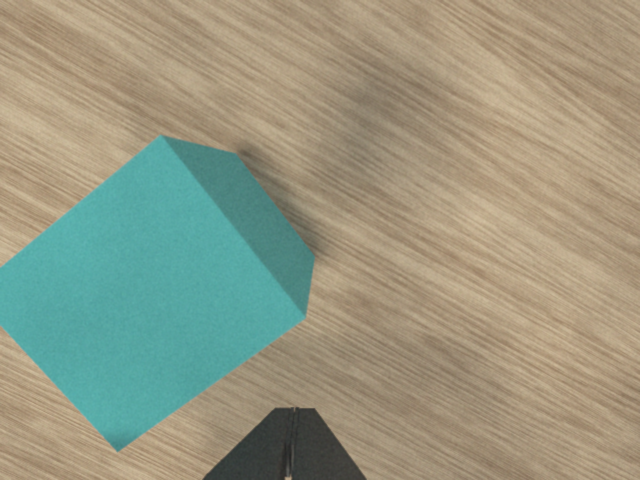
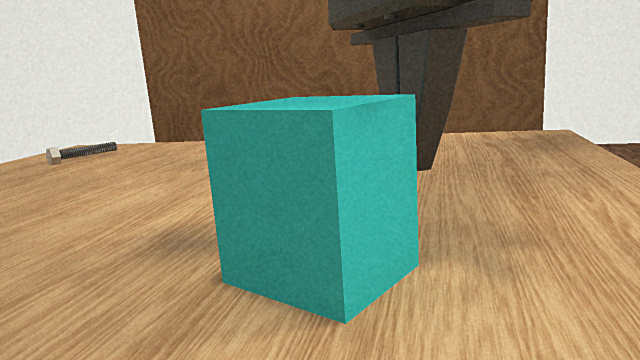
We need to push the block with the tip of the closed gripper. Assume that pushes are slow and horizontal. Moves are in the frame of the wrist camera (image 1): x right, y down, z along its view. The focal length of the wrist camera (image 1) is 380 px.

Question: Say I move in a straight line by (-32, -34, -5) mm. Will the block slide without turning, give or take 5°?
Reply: No

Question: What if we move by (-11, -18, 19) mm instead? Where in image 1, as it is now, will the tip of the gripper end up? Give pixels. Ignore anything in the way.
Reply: (269, 348)

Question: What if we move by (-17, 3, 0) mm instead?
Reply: (242, 431)
